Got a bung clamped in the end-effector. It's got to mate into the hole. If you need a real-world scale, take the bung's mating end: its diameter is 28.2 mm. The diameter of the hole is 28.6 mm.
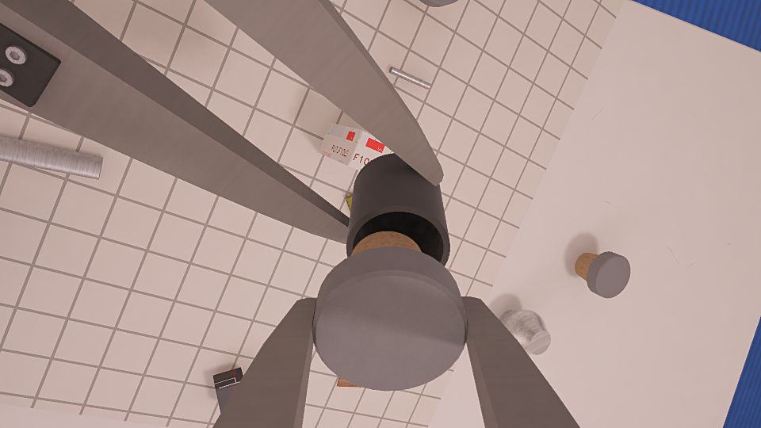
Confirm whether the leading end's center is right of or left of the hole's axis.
left
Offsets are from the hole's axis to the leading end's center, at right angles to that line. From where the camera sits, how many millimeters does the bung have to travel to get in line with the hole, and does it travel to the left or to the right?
3.6 mm, to the right
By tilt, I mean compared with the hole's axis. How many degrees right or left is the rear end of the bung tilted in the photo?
2° right.
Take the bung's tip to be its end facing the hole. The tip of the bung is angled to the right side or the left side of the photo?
It is angled to the left side.
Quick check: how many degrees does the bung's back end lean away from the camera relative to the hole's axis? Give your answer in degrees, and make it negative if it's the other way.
-5
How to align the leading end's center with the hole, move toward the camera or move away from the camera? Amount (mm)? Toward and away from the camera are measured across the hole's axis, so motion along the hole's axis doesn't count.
toward, 3.0 mm
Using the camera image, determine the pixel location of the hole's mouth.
(398, 250)
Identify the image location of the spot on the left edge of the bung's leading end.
(350, 263)
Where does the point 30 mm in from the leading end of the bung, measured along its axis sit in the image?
(389, 326)
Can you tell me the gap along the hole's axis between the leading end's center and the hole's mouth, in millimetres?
2.7 mm
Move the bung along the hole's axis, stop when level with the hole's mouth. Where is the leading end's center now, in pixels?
(386, 257)
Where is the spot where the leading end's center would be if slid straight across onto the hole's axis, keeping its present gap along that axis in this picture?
(398, 255)
